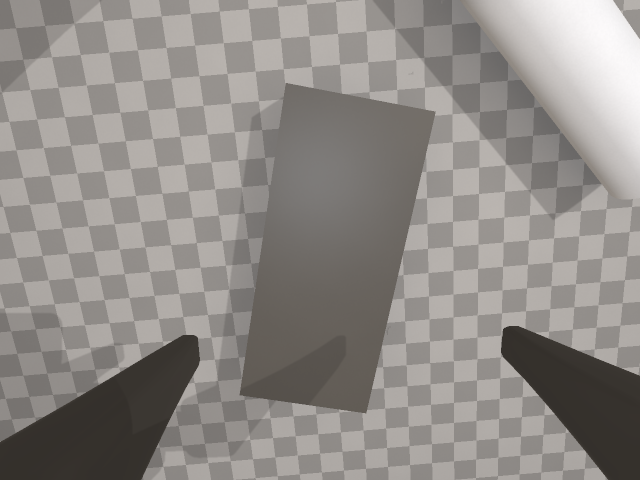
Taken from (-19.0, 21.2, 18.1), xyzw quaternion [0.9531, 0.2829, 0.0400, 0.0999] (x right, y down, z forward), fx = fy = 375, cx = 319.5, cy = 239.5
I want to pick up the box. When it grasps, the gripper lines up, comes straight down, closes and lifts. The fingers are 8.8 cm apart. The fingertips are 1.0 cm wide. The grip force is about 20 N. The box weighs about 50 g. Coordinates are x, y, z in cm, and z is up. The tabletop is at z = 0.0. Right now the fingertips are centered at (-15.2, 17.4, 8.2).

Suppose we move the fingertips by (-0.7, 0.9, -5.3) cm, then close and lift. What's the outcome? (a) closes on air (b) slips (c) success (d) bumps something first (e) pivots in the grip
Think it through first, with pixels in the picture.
Open fingertips: (232, 261) and (441, 256)
Their height above the table: 2.9 cm
Way in: clear.
Between the pads: nothing. They close 0.6 cm short of it.
Answer: a

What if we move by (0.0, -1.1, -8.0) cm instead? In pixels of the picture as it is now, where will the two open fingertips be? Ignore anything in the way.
(235, 286) and (410, 282)

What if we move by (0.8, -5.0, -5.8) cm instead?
(197, 378) and (386, 372)
